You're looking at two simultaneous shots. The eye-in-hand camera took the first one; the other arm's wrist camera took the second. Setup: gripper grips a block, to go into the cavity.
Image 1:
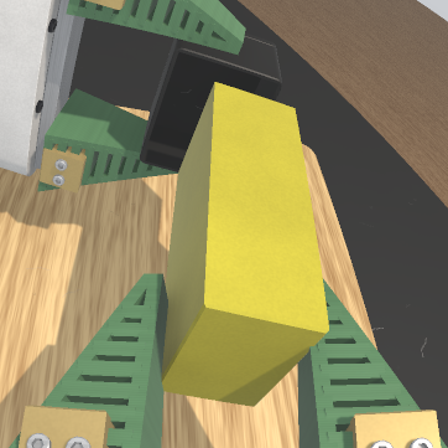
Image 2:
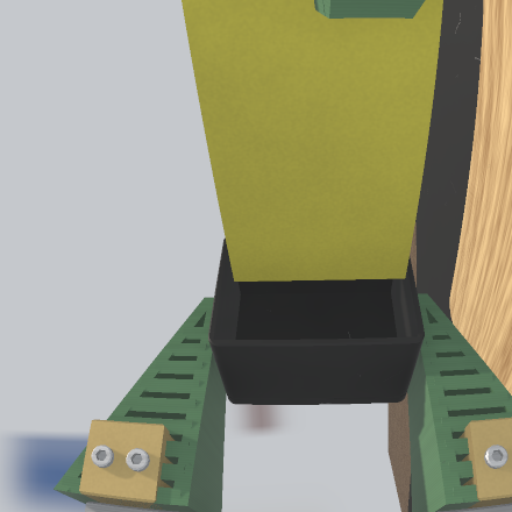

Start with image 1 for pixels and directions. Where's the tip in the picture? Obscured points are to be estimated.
(233, 140)

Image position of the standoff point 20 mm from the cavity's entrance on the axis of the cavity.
(204, 158)

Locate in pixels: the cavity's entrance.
(206, 123)

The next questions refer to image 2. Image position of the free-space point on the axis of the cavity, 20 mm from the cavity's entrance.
(314, 220)

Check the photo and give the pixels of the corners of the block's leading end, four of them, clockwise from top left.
(246, 209), (388, 206), (402, 278), (237, 281)

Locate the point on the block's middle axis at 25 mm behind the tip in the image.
(317, 159)

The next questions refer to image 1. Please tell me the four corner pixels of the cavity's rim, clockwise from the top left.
(178, 51), (279, 84), (229, 184), (142, 160)

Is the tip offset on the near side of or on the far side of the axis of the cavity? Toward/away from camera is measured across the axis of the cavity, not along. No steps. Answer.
Far side

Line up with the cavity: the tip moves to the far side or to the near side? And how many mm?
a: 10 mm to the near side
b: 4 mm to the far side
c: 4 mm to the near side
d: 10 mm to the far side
c

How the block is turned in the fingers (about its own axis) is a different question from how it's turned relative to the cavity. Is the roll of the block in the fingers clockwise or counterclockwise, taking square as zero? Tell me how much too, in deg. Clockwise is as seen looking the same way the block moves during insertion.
20° clockwise

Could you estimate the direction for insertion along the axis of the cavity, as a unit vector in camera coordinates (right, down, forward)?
[0.03, -0.76, 0.65]

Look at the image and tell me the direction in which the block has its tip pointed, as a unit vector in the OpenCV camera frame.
[0.02, -0.76, 0.65]

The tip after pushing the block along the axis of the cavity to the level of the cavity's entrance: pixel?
(233, 134)

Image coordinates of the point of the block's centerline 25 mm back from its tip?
(233, 188)

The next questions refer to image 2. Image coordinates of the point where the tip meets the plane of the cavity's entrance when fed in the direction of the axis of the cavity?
(318, 251)

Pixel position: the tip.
(318, 240)

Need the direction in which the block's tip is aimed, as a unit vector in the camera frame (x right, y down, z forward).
[0.07, 0.67, 0.74]

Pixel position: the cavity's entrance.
(315, 281)
